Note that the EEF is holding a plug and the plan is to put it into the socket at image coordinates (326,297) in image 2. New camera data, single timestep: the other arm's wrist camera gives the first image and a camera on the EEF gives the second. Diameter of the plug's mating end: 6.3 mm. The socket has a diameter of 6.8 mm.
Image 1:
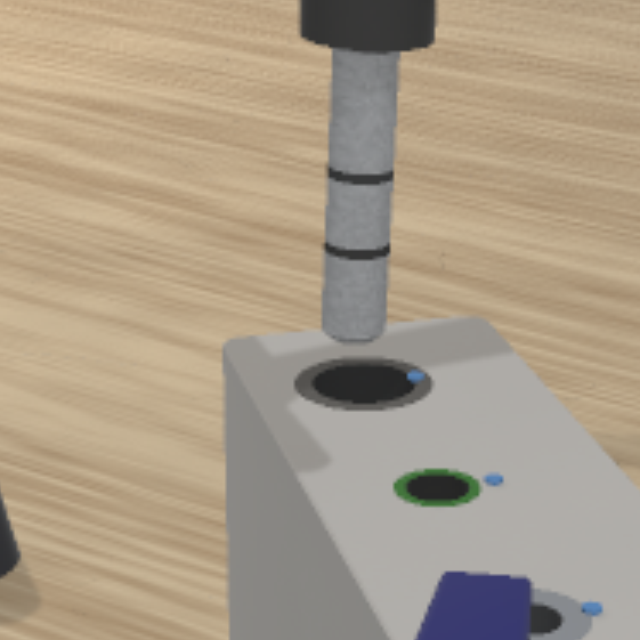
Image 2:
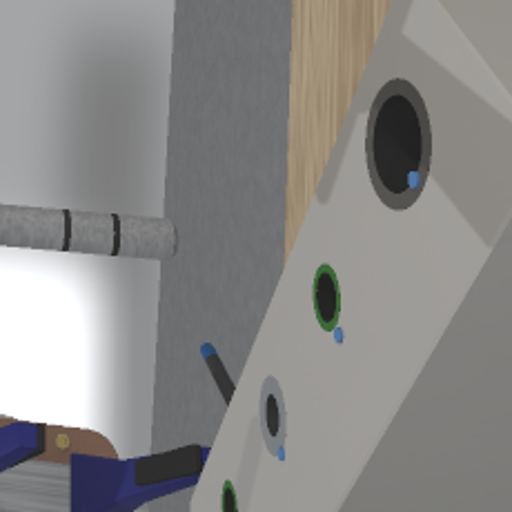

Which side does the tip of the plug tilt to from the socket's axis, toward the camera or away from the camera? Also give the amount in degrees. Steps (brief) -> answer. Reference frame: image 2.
If it were straight, the plug would be seen about 76° from end-on
It's seen about 74° from end-on
Its rear end leans 76 - 74 = 2° toward the camera, so its tip points away from the camera
So: Away, 2°

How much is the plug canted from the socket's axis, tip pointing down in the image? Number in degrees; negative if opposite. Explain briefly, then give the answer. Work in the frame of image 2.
Tip at (174, 240)
20 mm back along its center line: (45, 228)
If it were straight, that would be at (44, 225)
The difference has a component of 3.6 px down in the image
At about 6.6 px/mm, that's 3.6 / 6.6 = 0.5 mm
Its rear end leans asin(0.5 / 20) = 1° that way, so its tip points up in the image
So: -1

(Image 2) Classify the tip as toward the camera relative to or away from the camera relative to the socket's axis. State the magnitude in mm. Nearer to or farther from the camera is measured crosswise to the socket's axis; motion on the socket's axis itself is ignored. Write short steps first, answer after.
Image 2: tip at (174, 240), socket at (326, 297)
Image 1: tip at (352, 336), socket at (437, 487)
Let g be the gap along the axis, d the offset away from image 2's camera, and s the offset downward in image 2
s ≈ -5.6 mm
In image 2 it looks 20.8 mm out along the axis: 0.93 g + 0.37 d + 0.01 s = 20.8
In image 1 it looks 14.8 mm out along the axis: 0.9 g - 0.39 d - 0.18 s = 14.8
Solving: g = 19.0 mm, d = 8.5 mm
So: Away, 8.5 mm

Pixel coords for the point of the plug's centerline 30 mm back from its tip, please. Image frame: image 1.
(366, 36)

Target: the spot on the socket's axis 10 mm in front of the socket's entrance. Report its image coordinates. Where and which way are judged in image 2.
(253, 288)

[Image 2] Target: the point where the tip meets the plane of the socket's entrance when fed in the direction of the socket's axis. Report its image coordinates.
(301, 254)

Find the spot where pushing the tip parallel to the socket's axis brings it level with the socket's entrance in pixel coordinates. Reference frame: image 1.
(352, 510)
